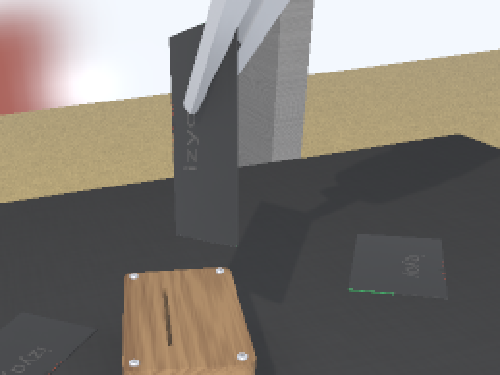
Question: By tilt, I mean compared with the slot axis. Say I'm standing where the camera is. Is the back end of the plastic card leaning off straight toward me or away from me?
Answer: Away
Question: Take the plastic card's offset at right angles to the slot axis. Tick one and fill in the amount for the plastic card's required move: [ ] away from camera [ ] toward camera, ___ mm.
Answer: Toward camera, 3.2 mm
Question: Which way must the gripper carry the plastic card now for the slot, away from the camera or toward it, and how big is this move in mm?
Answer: Toward the camera, 3.2 mm.
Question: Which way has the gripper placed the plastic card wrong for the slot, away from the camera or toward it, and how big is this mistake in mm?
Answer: Away from the camera, 3.2 mm.
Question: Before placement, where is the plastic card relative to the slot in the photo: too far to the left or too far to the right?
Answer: It's too far to the right.
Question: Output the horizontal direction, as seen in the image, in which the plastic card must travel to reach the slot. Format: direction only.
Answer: left
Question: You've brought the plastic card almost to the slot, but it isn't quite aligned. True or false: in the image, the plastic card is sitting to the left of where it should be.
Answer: False
